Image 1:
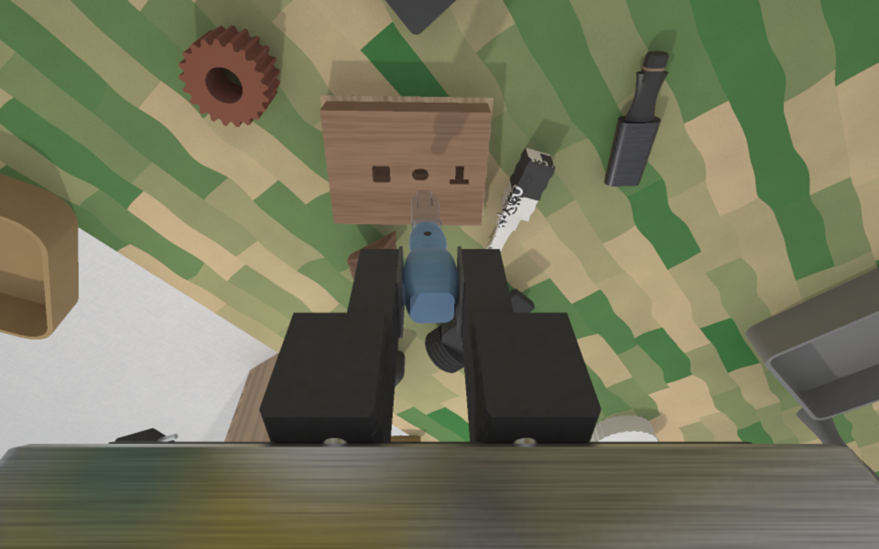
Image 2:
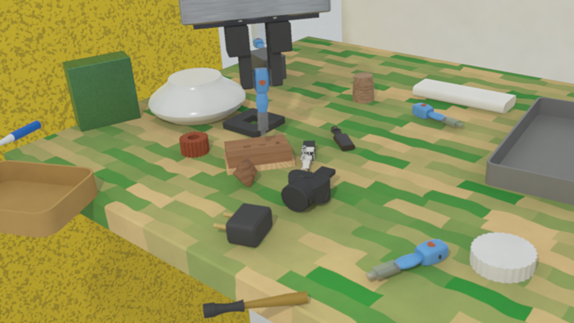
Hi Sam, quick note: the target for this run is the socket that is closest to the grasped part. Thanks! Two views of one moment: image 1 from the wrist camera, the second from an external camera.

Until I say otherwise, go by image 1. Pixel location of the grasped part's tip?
(424, 194)

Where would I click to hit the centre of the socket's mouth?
(420, 174)

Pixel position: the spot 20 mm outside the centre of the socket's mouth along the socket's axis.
(419, 195)

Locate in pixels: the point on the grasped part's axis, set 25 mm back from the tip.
(426, 224)

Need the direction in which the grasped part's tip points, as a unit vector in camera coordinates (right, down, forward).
[-0.04, -0.59, 0.81]

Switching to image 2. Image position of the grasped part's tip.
(263, 135)

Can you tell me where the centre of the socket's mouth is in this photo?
(262, 144)

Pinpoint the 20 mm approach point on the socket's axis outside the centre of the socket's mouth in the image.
(260, 127)

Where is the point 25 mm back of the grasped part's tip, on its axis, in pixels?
(262, 113)

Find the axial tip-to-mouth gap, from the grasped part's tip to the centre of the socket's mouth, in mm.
11.2

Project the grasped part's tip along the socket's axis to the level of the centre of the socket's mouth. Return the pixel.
(264, 145)

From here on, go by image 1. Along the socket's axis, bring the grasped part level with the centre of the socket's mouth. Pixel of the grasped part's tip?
(424, 182)

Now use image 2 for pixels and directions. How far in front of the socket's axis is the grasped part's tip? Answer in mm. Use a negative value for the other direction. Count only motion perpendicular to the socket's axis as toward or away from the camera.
3.4

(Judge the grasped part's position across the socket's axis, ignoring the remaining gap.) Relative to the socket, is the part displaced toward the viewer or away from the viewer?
Toward the viewer

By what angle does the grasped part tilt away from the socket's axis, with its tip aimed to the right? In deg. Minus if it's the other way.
-2.8

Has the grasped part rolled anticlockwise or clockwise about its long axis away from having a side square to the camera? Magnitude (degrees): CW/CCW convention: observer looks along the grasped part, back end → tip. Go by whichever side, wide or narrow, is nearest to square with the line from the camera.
Unclear from this view: probably between 41.0 degrees clockwise and 39.0 degrees anticlockwise. A closer look or another angle would help.
